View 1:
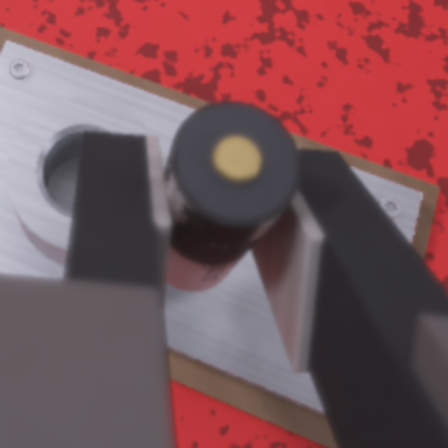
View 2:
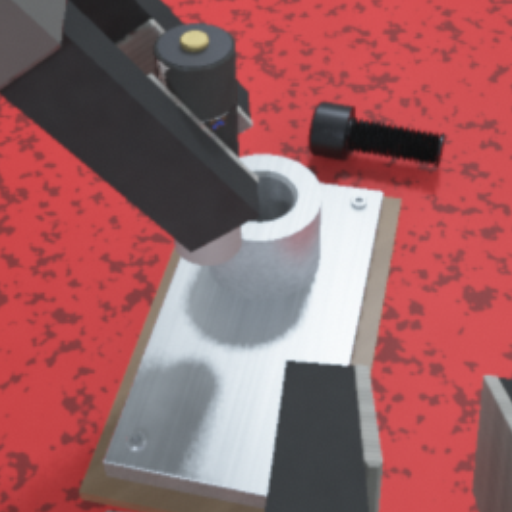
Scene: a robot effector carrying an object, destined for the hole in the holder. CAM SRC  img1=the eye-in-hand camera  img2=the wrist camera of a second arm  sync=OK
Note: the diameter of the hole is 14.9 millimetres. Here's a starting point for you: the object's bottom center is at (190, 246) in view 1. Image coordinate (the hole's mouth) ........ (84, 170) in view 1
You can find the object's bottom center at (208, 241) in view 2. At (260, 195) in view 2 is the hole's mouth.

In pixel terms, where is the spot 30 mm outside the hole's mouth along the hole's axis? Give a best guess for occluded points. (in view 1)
(84, 120)

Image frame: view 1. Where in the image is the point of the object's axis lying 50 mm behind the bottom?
(235, 160)

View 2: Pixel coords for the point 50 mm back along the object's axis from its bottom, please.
(194, 44)

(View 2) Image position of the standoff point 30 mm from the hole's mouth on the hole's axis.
(256, 92)

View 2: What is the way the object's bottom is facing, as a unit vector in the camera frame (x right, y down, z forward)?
[0.03, 0.71, 0.70]

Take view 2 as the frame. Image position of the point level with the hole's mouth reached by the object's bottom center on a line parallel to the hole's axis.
(210, 259)

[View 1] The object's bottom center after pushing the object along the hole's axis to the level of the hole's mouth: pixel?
(186, 251)

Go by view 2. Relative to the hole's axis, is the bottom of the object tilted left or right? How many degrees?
left, 1°

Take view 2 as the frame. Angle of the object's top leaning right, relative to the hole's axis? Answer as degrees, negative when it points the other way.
1

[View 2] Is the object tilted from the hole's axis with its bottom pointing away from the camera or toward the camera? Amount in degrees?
toward, 1°

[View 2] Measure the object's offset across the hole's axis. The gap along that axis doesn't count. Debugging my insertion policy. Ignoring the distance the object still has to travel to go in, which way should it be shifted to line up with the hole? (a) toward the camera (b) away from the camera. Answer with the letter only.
b

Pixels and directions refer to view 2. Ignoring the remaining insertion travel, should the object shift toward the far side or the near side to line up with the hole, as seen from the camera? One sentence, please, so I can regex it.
It should shift toward the far side.

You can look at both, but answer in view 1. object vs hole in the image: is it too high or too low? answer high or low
low
